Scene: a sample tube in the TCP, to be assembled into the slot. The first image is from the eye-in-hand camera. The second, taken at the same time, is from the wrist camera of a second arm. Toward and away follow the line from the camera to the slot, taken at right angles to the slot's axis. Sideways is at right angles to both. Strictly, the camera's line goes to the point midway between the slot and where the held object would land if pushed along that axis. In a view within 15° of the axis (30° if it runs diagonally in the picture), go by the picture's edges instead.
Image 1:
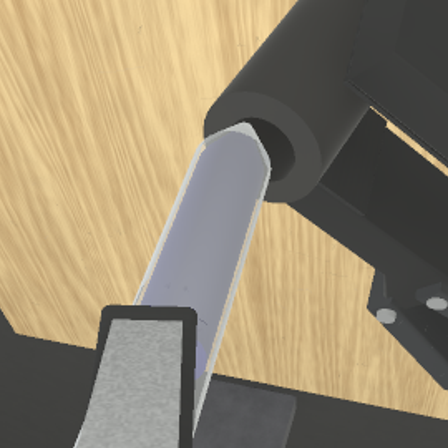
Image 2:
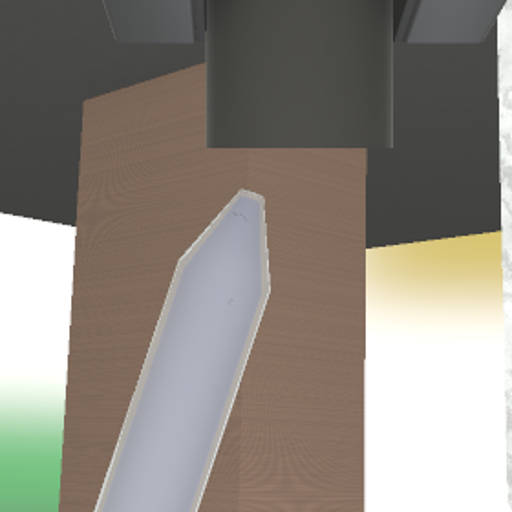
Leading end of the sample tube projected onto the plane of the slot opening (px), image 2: (252, 148)
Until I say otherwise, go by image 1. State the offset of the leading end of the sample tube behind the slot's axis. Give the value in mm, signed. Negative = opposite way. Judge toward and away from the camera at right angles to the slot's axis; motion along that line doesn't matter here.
-6.9
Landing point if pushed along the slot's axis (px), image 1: (260, 110)
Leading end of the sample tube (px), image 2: (252, 193)
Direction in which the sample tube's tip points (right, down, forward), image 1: [0.27, -0.73, 0.64]
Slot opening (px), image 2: (298, 148)
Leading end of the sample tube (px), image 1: (244, 131)
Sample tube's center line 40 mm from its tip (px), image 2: (149, 499)
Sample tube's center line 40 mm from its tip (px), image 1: (189, 287)
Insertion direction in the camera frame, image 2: [0.00, -1.00, -0.03]
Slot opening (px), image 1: (260, 150)
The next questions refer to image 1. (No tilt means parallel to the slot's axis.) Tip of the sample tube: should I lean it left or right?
Right.
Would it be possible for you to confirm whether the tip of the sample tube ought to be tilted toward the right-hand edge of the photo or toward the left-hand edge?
It ought to be tilted toward the right-hand edge.
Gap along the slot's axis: 5.6 mm
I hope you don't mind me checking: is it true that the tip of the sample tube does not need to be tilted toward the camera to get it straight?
No
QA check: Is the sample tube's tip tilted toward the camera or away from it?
The tip is tilted 17° away from the camera.
